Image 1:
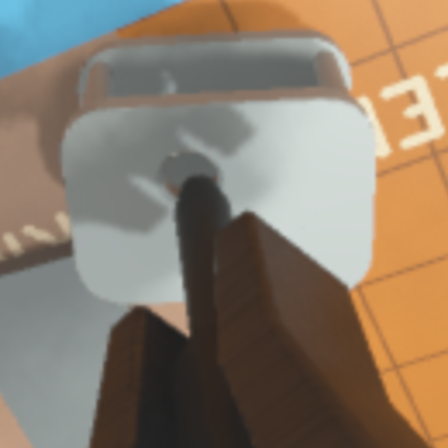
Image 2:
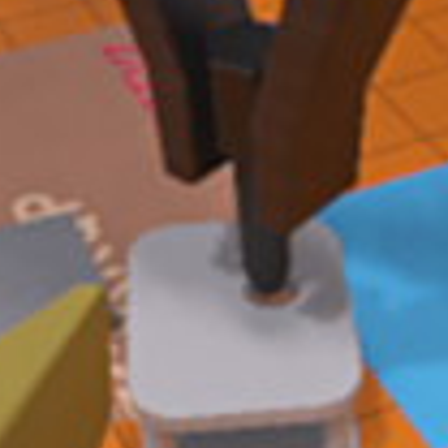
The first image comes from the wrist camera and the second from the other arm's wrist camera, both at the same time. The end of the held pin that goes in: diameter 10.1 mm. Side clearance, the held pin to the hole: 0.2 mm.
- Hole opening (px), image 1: (189, 179)
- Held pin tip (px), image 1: (198, 190)
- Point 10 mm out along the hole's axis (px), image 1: (189, 213)
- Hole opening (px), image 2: (271, 288)
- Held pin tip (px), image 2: (268, 283)
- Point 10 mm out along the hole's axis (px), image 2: (269, 250)
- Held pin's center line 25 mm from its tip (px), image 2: (261, 191)
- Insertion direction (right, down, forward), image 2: [-0.01, 0.72, 0.70]
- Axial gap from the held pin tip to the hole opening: 2.7 mm
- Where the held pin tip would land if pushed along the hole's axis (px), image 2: (269, 293)
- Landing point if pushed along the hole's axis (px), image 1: (198, 181)

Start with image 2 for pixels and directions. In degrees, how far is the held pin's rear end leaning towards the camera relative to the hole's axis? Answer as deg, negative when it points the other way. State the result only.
6

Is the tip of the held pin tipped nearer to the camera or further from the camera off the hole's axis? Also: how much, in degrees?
Further, 6°

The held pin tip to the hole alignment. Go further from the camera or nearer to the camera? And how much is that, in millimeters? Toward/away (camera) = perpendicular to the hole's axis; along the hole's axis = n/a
Further, 1.7 mm

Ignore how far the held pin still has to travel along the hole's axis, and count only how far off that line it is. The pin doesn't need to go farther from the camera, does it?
Yes, it does.

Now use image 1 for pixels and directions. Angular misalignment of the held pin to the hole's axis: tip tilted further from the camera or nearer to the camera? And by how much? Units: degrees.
Nearer, 1°
